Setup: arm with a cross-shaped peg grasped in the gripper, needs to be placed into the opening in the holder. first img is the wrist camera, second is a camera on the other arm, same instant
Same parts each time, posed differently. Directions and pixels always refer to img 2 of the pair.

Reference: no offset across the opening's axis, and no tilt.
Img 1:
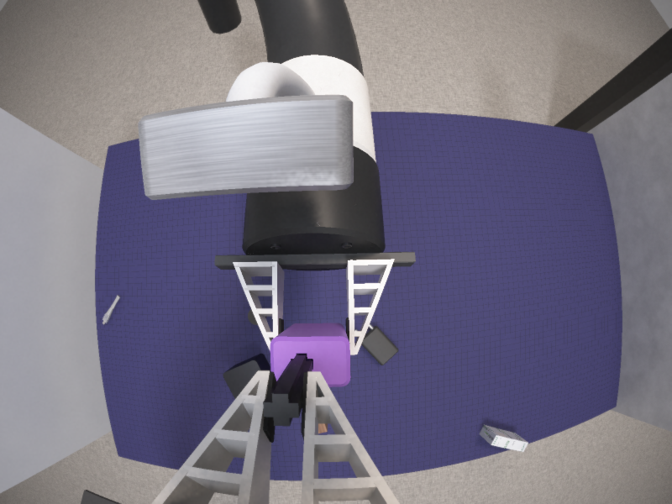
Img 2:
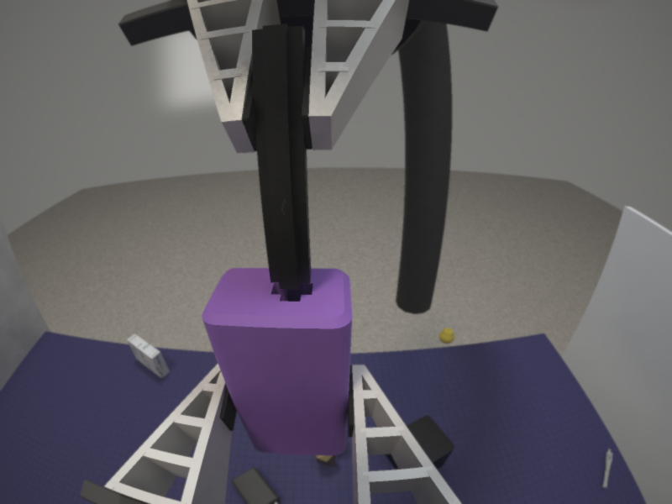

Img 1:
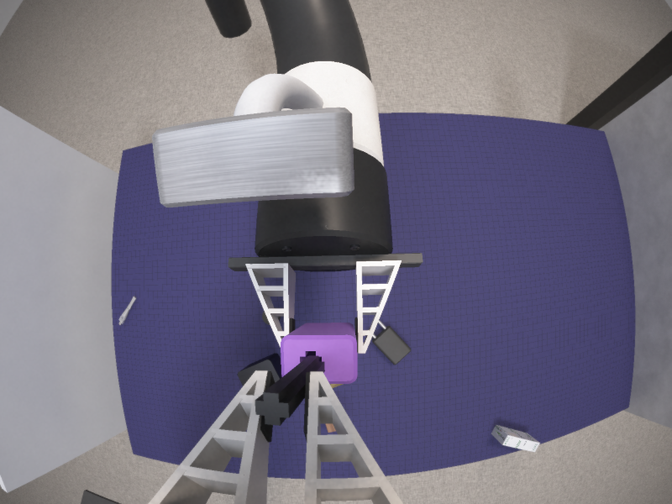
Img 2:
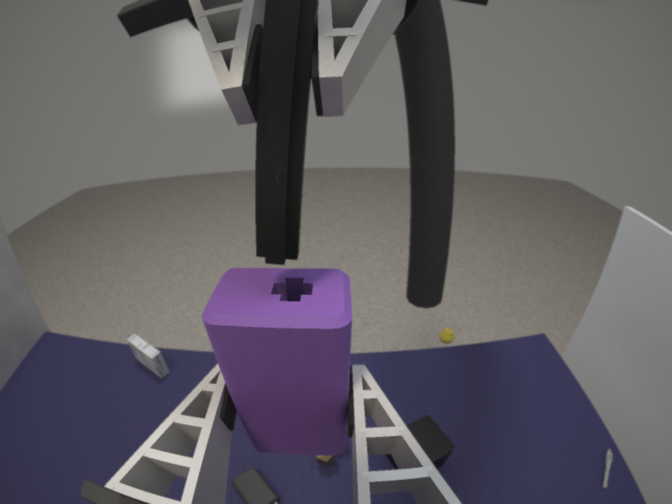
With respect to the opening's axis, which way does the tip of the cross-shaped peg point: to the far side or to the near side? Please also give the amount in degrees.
Far side, 1°
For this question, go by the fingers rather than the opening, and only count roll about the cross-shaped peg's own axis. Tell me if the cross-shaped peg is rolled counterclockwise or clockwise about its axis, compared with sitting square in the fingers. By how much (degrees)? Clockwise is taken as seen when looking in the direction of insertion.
0°
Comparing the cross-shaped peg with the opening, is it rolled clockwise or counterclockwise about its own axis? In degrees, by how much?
0°
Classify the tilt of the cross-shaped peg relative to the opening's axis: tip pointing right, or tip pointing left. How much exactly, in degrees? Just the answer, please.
Left, 5°
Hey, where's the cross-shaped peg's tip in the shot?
(278, 253)

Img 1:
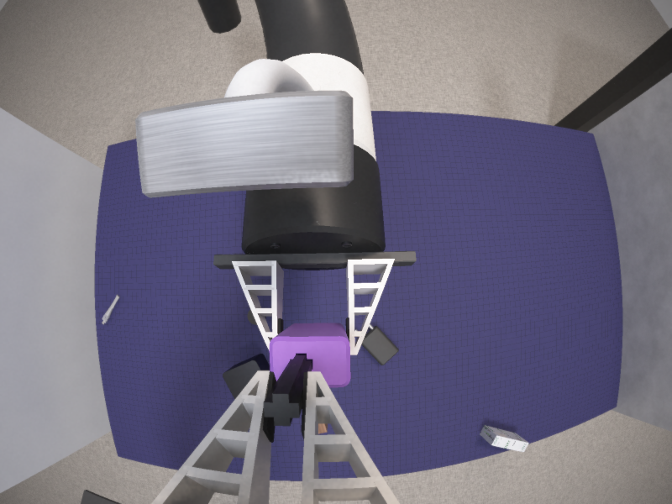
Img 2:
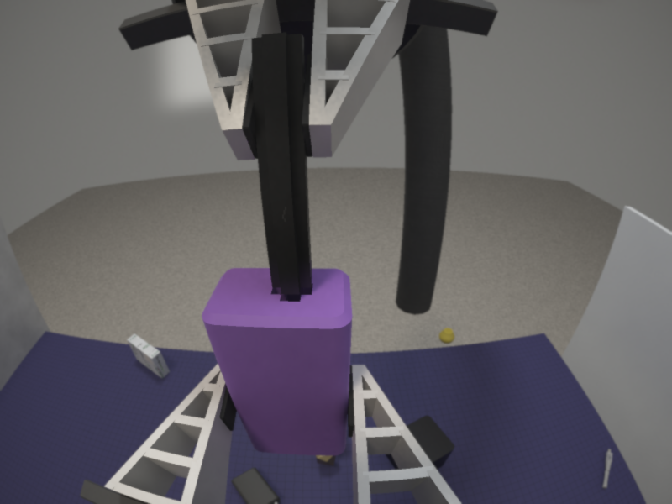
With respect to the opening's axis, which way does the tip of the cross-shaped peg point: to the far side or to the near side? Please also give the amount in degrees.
0°
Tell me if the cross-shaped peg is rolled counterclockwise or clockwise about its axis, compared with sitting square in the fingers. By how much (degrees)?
0°
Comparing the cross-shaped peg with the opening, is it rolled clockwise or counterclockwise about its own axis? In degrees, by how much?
0°
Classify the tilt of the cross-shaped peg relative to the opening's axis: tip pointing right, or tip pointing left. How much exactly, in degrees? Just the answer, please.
0°
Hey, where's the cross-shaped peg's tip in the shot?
(292, 282)

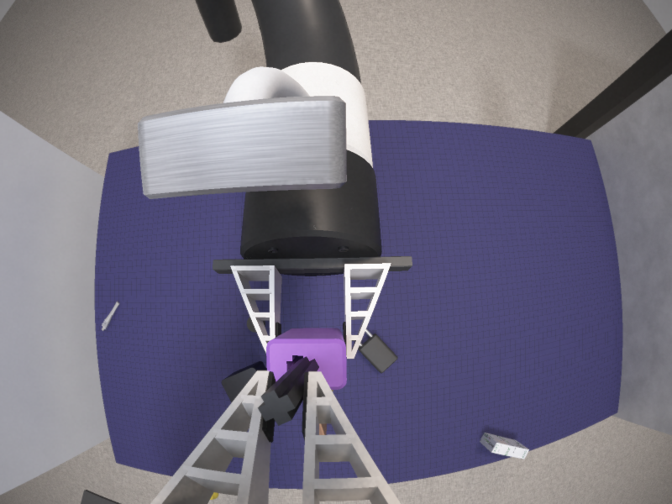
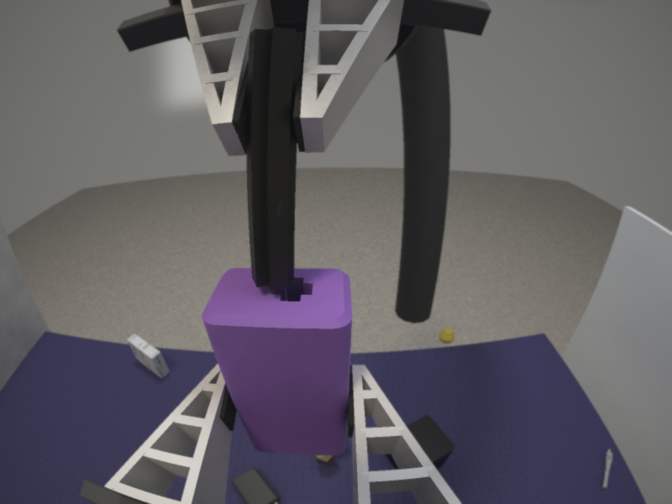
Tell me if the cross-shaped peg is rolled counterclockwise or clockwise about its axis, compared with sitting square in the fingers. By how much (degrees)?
Counterclockwise, 28°
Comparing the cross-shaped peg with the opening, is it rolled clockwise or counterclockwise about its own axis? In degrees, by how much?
Counterclockwise, 28°
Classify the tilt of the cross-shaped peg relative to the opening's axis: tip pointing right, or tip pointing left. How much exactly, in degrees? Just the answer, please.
Left, 4°
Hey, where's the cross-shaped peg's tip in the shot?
(272, 278)

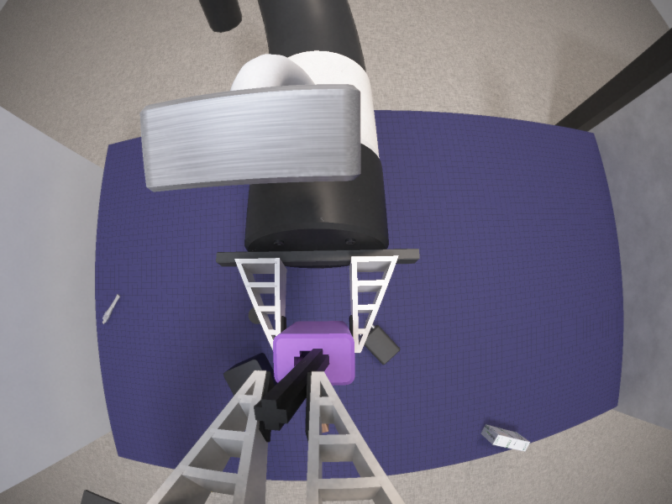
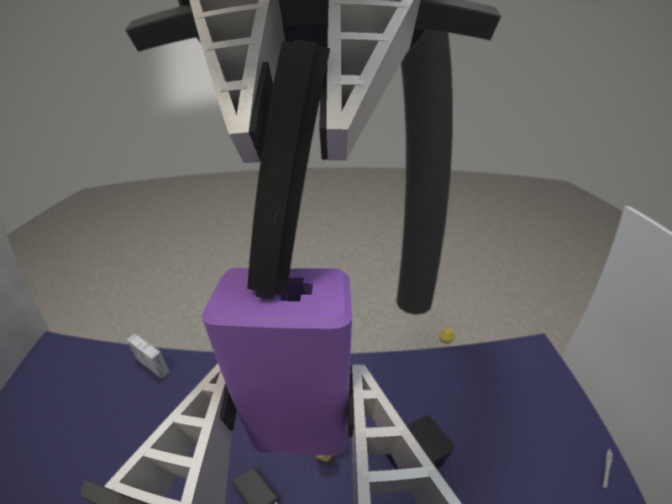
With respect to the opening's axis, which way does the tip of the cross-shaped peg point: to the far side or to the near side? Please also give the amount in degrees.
Near side, 3°
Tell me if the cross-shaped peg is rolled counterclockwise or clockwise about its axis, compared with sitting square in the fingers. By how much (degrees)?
Counterclockwise, 2°
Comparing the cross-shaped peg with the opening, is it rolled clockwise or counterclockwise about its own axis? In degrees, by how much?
Counterclockwise, 1°
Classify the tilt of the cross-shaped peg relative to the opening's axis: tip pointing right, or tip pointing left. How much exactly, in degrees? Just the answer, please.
Left, 12°
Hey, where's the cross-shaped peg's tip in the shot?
(267, 287)

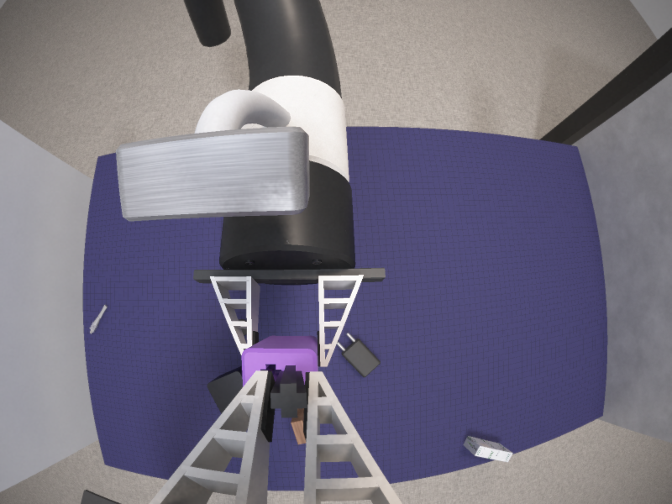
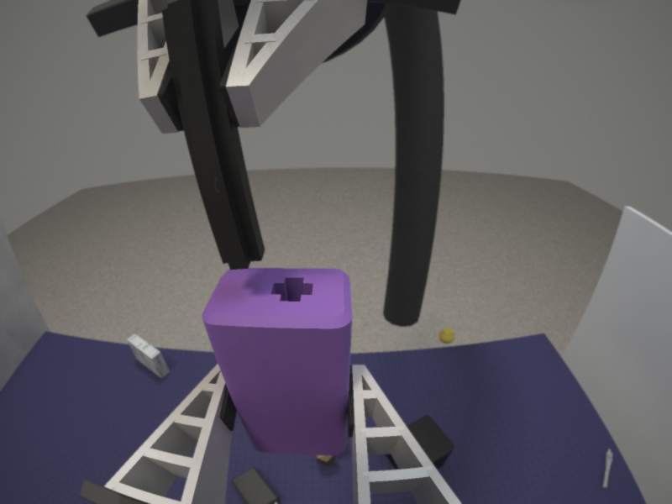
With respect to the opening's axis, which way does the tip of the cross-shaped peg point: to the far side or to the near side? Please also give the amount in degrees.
Far side, 4°
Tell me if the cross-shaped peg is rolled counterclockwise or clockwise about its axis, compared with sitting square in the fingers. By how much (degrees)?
0°
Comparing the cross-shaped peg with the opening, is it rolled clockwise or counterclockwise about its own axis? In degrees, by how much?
0°
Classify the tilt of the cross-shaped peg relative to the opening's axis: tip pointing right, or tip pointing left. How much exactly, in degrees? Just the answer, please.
Right, 6°
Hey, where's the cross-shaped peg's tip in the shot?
(244, 256)
